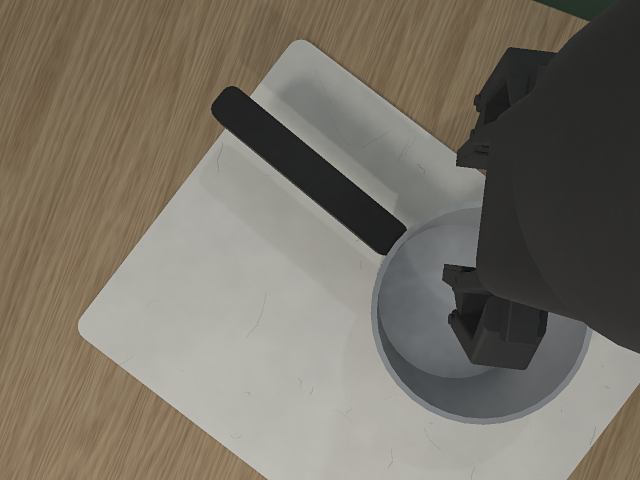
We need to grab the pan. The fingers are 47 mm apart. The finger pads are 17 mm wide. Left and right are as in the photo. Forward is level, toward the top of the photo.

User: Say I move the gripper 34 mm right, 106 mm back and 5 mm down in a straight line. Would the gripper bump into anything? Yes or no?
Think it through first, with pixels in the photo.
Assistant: Path of the gripper's tip: (467, 217) to (534, 434)
Height above the table: 94 mm to 89 mm
Nothing is in the way.
Answer: No
